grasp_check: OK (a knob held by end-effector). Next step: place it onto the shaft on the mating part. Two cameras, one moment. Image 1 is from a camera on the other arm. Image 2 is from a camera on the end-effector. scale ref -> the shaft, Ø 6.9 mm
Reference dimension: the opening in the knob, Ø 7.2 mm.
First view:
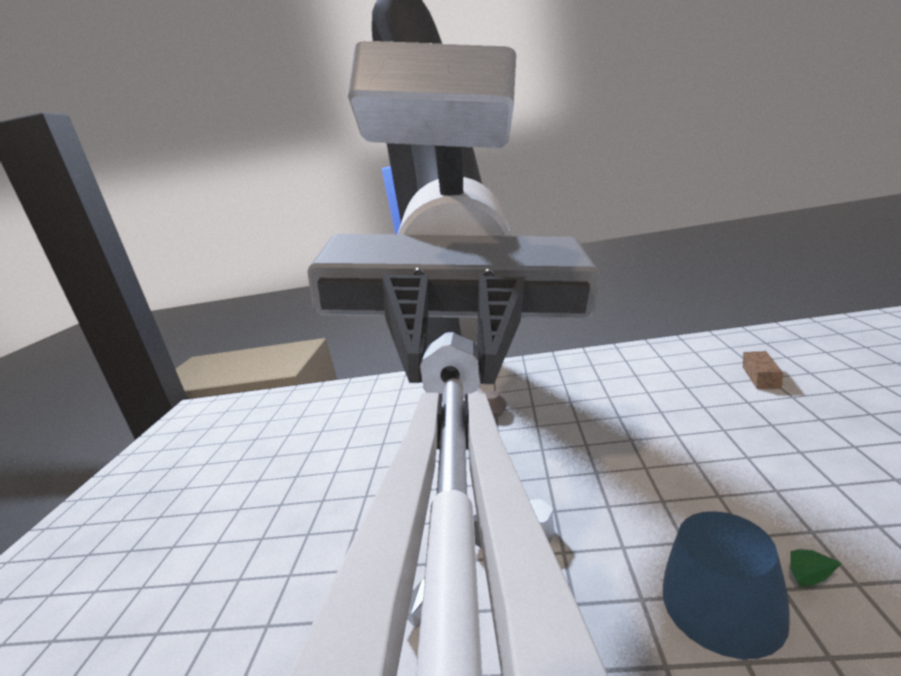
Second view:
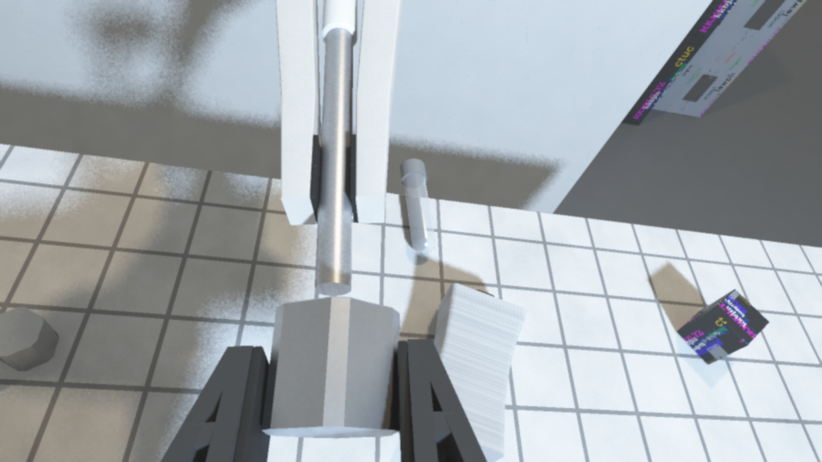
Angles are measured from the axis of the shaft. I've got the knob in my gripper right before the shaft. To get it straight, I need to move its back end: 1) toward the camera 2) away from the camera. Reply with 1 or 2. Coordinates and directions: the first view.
1

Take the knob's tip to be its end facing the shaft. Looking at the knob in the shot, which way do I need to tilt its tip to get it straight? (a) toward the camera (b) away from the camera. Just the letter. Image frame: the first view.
b
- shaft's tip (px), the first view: (453, 388)
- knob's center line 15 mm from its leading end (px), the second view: (332, 405)
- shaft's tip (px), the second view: (333, 289)

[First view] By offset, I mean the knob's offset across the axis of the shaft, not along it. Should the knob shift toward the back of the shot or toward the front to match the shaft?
Toward the back

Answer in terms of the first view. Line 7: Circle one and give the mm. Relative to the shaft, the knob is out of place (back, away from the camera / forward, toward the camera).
Forward, toward the camera, 2.5 mm
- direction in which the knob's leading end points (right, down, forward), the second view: [-0.01, -0.89, 0.45]
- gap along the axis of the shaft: 6.1 mm

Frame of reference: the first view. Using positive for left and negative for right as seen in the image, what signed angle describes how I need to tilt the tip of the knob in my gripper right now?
-2°

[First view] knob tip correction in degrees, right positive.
2
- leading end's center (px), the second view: (338, 316)
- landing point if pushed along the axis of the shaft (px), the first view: (449, 381)
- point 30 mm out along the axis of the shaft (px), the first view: (453, 361)
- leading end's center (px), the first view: (450, 375)

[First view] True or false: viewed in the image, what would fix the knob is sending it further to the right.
True

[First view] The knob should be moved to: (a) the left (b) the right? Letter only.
b
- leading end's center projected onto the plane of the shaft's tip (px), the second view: (338, 284)
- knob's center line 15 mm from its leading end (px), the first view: (452, 363)

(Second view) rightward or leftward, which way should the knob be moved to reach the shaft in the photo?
leftward

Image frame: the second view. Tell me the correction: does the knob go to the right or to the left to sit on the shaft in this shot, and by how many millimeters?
To the left, 1.0 millimeters
